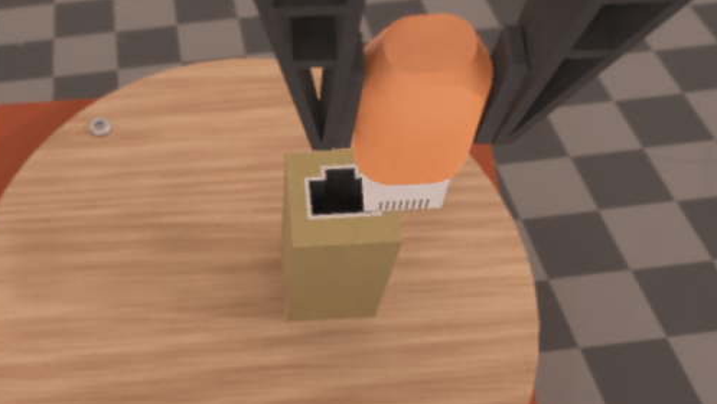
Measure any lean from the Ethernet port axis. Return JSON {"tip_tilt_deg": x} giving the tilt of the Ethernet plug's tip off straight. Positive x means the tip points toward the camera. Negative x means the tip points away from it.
{"tip_tilt_deg": -2.6}
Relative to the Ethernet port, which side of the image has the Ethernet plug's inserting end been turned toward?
Right
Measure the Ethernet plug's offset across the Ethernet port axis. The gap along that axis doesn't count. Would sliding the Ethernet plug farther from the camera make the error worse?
No
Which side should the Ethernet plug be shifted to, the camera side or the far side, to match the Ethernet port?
The far side, 10 mm.
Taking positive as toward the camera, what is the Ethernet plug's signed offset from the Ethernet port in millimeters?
+10 mm
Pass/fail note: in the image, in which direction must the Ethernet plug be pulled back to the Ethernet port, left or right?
Left
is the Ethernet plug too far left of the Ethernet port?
no
